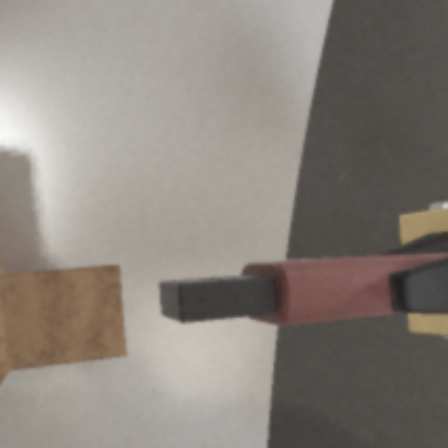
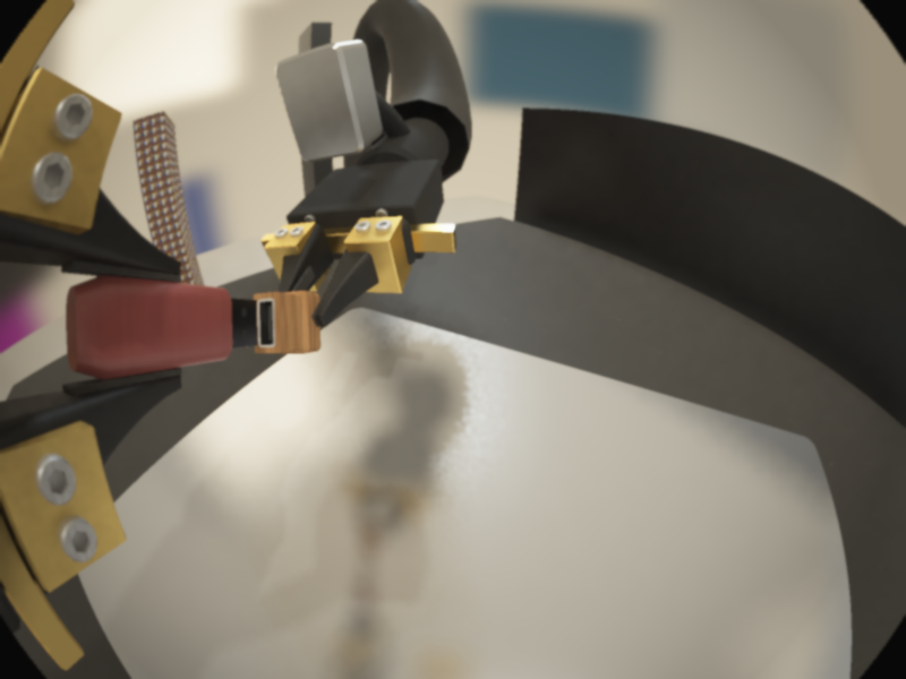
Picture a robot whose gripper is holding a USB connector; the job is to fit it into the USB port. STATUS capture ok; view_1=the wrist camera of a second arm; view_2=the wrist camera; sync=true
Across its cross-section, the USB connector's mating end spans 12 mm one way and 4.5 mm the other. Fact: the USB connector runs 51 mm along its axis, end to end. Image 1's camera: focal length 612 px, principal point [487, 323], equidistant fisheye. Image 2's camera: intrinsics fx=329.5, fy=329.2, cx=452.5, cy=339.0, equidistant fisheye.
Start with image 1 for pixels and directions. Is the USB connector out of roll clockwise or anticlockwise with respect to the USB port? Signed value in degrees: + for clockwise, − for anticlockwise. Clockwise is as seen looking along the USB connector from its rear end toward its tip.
0
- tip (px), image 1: [168, 301]
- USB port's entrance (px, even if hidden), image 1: [114, 306]
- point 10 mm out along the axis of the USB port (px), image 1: [193, 298]
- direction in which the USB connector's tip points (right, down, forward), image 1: [-0.75, 0.10, -0.66]
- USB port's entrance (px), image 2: [266, 323]
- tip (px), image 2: [251, 323]
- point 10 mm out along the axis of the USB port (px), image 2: [244, 323]
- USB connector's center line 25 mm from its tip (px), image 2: [180, 324]
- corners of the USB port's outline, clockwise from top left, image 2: [259, 301], [272, 300], [273, 344], [260, 345]
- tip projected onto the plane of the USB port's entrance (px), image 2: [266, 323]
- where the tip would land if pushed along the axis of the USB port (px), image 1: [114, 306]
